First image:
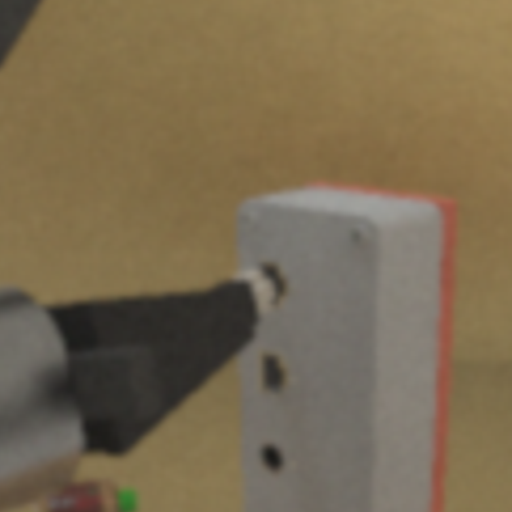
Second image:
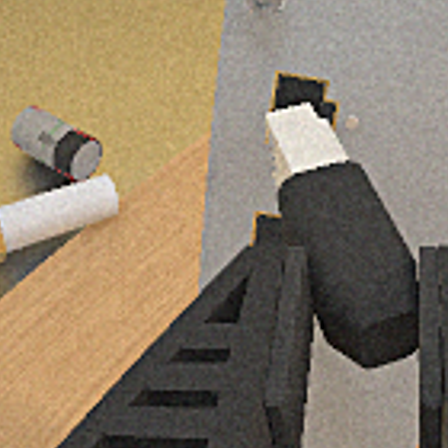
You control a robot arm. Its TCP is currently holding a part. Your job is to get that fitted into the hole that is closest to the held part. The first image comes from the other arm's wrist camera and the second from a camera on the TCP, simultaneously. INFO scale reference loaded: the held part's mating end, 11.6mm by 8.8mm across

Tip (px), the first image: (255, 291)
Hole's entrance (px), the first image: (270, 284)
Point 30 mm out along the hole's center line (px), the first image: (196, 305)
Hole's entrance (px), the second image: (296, 112)
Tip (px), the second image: (290, 139)
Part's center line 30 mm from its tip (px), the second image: (360, 283)
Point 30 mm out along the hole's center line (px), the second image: (269, 241)
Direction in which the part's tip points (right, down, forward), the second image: [-0.38, -0.70, 0.61]
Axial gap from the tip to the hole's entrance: 6 mm
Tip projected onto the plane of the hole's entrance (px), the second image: (295, 116)
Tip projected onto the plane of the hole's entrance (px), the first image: (270, 286)
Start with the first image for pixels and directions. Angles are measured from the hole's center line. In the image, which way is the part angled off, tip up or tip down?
Tip up
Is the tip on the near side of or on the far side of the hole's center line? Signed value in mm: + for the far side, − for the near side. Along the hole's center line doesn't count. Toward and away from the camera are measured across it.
0
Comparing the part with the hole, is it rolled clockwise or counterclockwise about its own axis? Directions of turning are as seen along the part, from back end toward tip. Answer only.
Counterclockwise
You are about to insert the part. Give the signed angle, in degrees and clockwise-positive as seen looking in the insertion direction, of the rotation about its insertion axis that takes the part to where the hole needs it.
+13°
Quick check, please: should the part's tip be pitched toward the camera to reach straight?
Yes
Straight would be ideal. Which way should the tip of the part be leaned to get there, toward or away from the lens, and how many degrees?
Toward the lens, 22°
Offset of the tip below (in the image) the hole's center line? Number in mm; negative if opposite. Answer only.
1
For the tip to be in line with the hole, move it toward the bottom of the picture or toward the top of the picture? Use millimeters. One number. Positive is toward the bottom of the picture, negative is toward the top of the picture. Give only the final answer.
-1
